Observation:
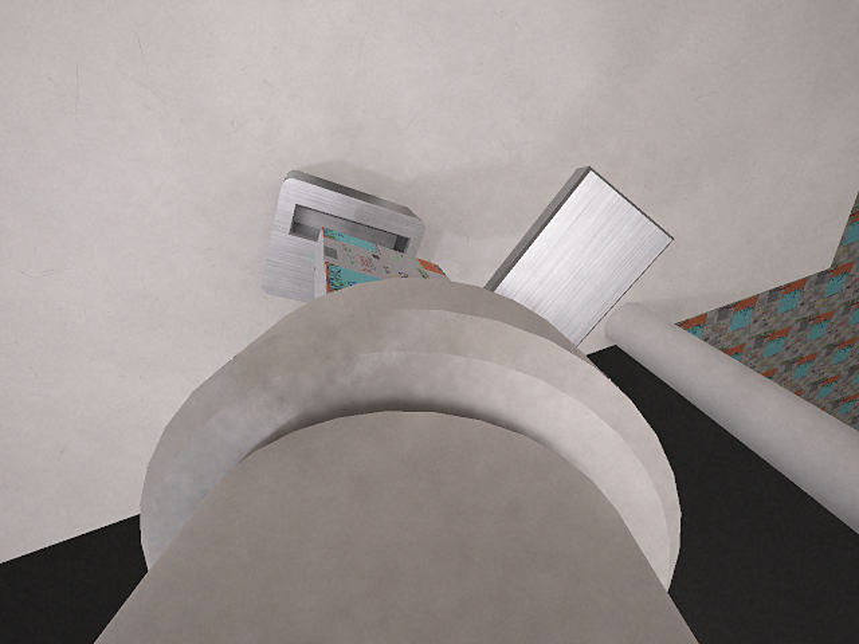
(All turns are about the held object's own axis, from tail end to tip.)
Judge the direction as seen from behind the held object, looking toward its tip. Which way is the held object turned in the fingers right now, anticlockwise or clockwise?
Anticlockwise

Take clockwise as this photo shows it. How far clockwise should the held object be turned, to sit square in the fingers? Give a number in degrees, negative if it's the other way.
14
